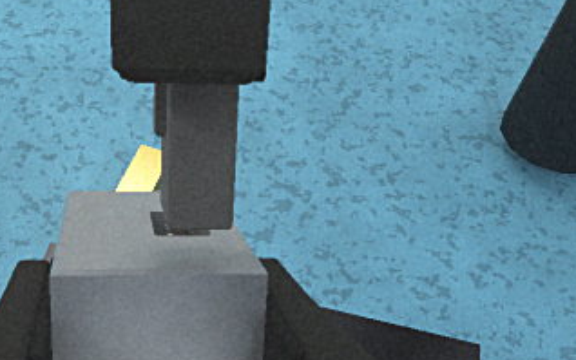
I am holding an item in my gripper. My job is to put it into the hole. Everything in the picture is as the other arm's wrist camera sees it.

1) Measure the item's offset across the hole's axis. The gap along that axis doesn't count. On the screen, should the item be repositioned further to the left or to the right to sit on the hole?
It should be repositioned further to the left.

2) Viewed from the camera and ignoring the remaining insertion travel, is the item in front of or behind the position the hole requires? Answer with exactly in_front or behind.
in_front

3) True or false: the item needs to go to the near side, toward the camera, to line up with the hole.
False

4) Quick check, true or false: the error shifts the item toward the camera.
True
